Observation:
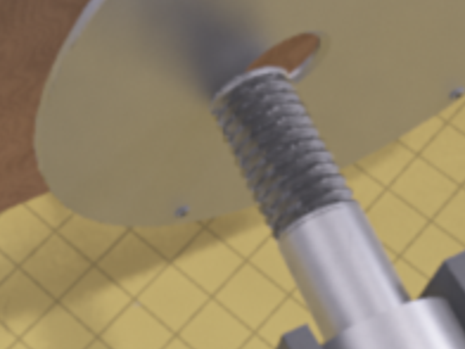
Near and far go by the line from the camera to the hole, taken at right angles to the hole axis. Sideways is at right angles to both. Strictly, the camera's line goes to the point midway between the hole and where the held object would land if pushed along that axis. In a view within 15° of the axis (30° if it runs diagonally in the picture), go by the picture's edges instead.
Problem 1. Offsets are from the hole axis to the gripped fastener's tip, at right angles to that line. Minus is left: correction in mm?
9.6 mm

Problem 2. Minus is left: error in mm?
-9.6 mm

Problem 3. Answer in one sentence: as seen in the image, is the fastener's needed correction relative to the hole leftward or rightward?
Its needed correction is rightward.

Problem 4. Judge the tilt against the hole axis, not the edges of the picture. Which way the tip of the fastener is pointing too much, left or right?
It points too much to the right.
